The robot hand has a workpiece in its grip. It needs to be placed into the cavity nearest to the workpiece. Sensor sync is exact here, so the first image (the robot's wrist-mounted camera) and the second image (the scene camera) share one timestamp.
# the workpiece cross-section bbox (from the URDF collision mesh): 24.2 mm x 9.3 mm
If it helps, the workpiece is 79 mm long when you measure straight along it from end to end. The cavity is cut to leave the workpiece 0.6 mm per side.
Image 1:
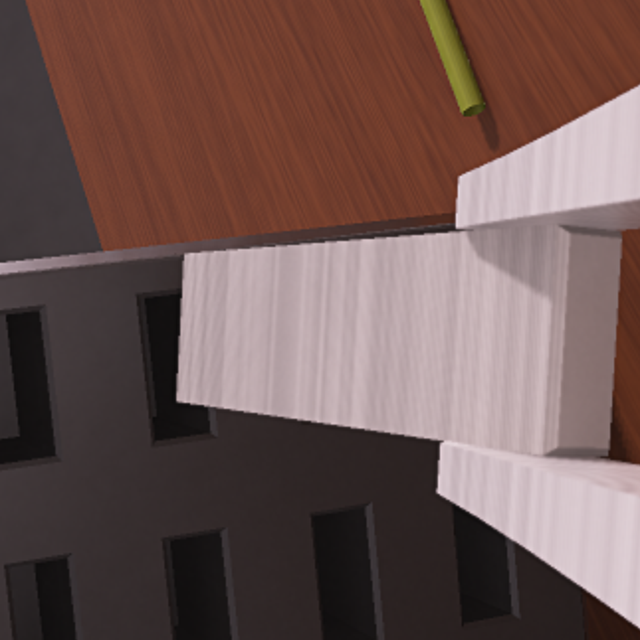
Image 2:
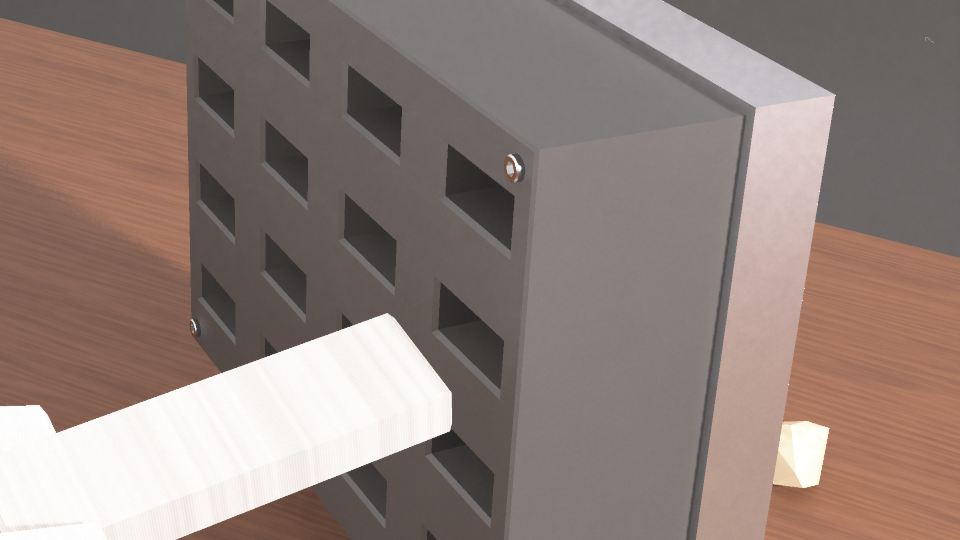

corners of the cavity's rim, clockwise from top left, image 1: (141, 298), (198, 291), (212, 433), (156, 441)
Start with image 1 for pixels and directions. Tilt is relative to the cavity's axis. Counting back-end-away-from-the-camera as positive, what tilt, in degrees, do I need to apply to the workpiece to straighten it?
-10 degrees
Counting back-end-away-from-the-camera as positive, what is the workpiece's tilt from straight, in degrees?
10 degrees
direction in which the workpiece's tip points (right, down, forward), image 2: [0.88, -0.32, 0.36]
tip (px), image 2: (422, 369)
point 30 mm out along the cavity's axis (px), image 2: (319, 368)
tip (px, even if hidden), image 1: (201, 328)
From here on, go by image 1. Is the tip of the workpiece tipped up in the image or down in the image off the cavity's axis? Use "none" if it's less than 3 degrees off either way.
none
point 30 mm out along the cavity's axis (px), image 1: (245, 378)
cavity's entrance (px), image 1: (177, 366)
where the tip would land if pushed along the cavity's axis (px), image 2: (484, 355)
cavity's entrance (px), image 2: (466, 336)
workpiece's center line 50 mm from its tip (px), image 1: (404, 335)
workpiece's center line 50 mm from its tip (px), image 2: (162, 467)
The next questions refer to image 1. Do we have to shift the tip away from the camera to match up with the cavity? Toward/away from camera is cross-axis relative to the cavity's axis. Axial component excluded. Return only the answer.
yes
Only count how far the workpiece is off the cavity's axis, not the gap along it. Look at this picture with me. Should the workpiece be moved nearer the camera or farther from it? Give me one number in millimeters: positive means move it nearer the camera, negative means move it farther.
-1.3 mm
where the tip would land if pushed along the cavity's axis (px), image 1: (175, 326)
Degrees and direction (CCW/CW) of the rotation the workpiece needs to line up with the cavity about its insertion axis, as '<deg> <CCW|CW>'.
10 CCW
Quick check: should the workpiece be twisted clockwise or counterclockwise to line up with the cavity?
counterclockwise
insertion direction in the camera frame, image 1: [-0.23, -0.05, 0.97]
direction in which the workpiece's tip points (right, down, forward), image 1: [-0.39, -0.04, 0.92]
